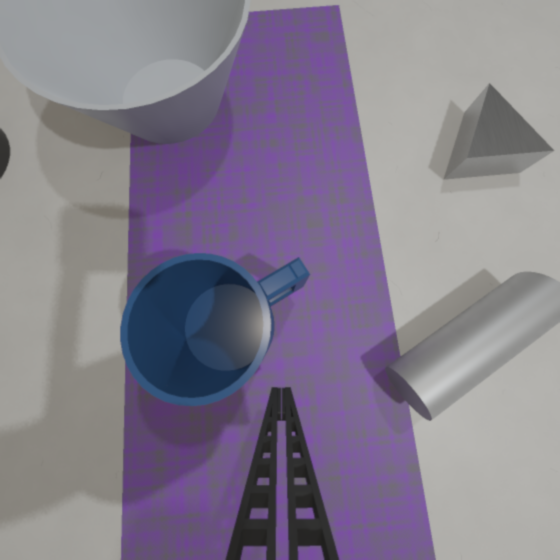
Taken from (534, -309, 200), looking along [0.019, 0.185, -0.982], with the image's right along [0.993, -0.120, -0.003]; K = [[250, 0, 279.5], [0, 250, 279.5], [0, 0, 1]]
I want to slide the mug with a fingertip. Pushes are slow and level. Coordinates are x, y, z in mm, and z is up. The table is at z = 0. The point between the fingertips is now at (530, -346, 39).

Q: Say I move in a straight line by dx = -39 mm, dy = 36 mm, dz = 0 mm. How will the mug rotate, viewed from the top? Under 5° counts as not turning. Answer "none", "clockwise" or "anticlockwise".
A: clockwise

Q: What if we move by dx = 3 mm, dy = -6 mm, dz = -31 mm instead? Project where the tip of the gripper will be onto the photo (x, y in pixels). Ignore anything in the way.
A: (286, 387)

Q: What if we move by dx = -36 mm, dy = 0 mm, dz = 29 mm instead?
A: (208, 415)
